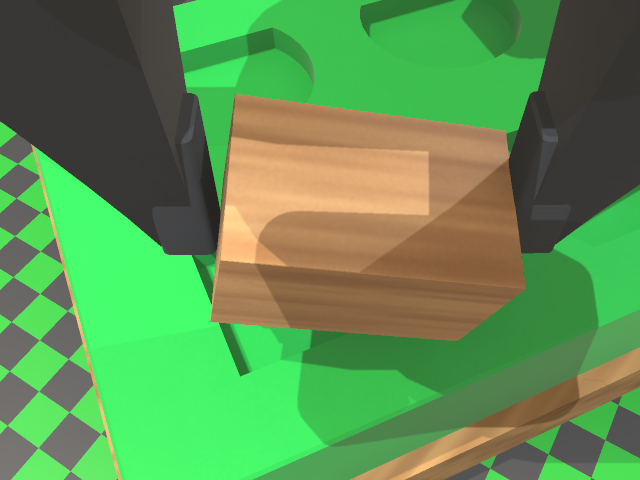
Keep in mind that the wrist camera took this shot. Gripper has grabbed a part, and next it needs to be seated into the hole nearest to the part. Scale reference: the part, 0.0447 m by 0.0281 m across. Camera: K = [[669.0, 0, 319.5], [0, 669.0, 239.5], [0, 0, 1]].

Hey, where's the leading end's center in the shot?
(337,259)
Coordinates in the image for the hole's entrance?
(322,270)
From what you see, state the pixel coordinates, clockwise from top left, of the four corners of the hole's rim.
(190,252), (390,183), (460,288), (240,376)
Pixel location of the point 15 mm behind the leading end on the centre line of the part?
(357,223)
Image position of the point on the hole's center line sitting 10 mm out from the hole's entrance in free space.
(322,242)
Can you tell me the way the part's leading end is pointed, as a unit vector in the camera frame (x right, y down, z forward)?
[-0.20, 0.42, 0.88]
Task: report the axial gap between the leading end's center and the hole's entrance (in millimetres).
14.0
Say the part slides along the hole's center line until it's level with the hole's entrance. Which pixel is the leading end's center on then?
(336,298)
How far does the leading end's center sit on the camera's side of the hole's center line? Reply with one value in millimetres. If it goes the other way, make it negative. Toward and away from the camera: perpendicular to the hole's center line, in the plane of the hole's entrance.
6.8
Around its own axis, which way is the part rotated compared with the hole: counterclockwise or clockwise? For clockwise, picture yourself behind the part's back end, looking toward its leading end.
clockwise
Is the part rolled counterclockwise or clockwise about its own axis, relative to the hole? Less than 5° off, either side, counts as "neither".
clockwise
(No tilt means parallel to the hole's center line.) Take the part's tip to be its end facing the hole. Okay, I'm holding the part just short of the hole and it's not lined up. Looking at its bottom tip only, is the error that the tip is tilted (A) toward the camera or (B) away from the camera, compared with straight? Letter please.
B
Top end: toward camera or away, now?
toward
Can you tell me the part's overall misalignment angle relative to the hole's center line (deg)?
15
